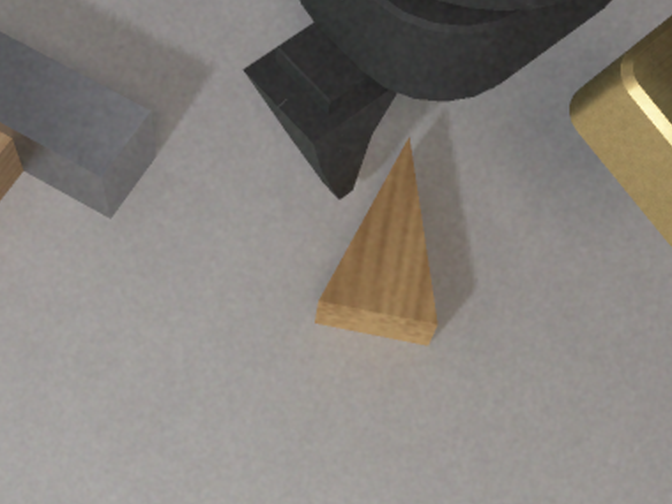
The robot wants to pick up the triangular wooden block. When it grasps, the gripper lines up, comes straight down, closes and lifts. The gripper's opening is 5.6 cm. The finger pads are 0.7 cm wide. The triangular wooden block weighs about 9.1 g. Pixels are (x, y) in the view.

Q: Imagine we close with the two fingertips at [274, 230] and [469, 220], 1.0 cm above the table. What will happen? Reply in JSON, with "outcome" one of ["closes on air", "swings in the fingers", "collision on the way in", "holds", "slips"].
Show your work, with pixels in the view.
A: Way in: clear.
The fingers overlap it by 0.6 cm from their tips.
Width at the pads: 1.7 cm
Once gripped, the pads press on it about 15° from head-on.
Weight: about 9.1 g
Center of mass: [385, 263], 1.1 cm horizontally from the middle of where it's gripped
The pads can hold that.
Answer: {"outcome": "holds"}
